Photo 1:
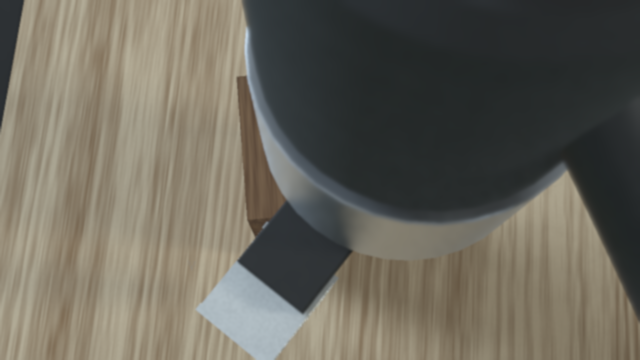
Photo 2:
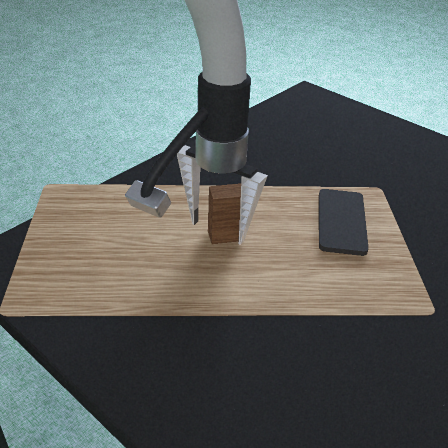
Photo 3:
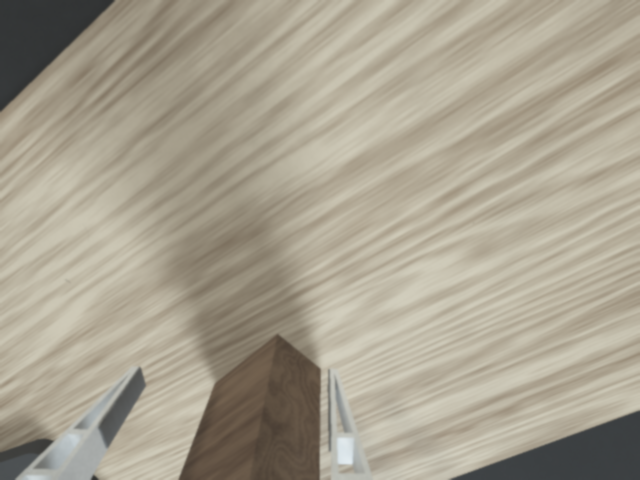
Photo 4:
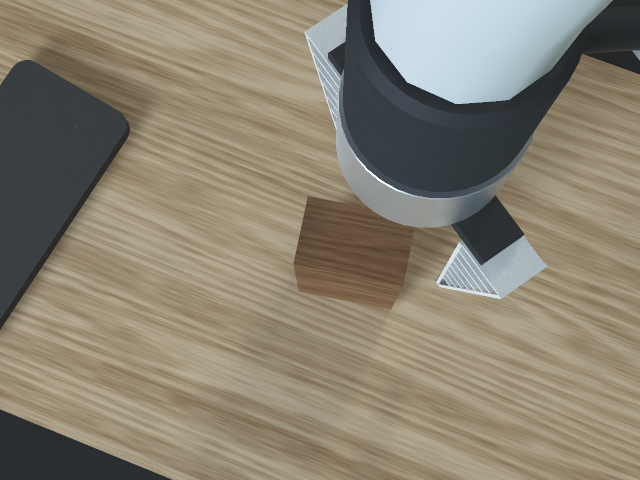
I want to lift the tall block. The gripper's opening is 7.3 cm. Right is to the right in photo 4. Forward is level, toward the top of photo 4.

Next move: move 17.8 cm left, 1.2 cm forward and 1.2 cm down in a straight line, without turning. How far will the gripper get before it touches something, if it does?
About 1.6 cm
